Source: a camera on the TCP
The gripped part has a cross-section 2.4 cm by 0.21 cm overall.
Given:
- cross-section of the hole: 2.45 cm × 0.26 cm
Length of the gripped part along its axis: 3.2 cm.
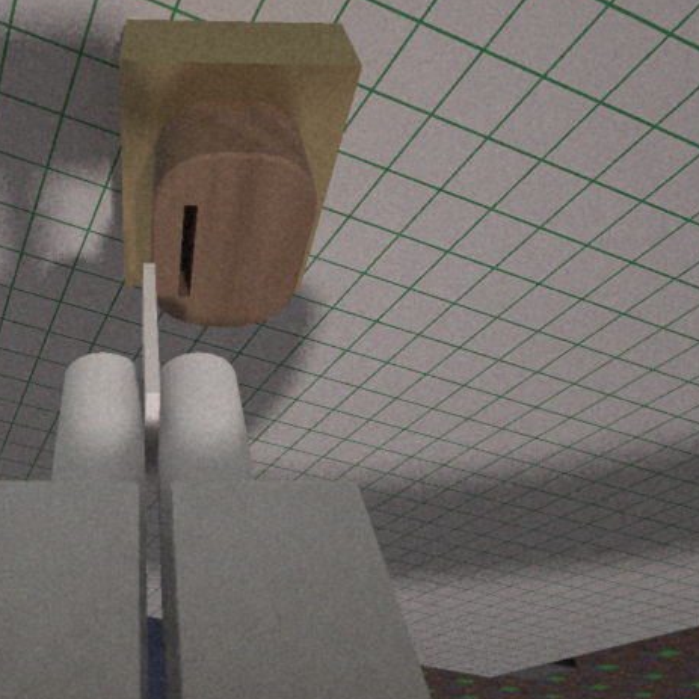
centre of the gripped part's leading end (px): [148, 312]
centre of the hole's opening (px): [187, 254]
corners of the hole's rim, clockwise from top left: [184, 205], [198, 205], [189, 296], [177, 296]
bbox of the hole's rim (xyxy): [177, 205, 198, 296]
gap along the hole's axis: 11.1 mm
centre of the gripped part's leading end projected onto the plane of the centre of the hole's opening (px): [150, 273]
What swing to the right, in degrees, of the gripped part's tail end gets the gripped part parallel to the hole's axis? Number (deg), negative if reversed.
-3.6
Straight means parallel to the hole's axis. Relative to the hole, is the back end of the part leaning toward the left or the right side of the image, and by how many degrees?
Toward the right side, 3.6 degrees
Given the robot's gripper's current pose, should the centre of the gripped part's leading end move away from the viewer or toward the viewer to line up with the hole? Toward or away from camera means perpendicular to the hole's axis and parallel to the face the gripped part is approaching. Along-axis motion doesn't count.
toward
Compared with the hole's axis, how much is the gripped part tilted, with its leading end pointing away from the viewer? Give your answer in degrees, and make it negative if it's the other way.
7.2
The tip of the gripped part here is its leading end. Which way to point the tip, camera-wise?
Toward the camera.
